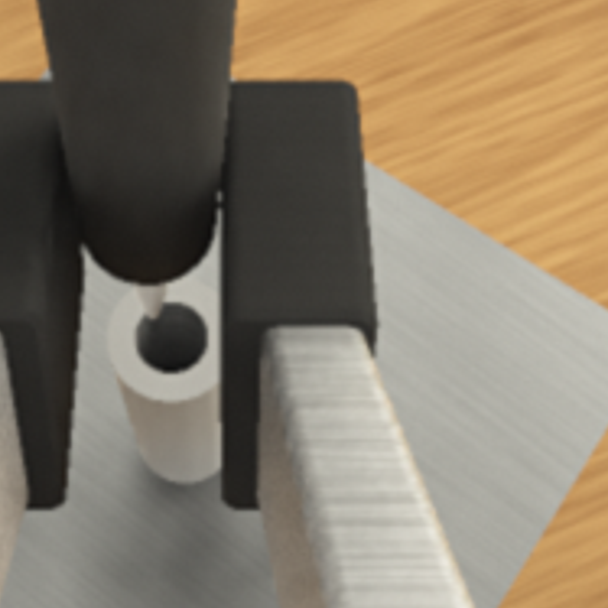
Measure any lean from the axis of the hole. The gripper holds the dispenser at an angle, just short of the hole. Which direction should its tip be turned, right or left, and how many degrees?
Right, 2 degrees
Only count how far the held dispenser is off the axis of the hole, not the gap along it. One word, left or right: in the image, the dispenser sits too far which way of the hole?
left
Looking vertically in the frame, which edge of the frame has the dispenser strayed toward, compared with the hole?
The bottom edge
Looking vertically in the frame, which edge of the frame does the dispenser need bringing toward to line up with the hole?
The top edge
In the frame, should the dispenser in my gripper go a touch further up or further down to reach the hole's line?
up
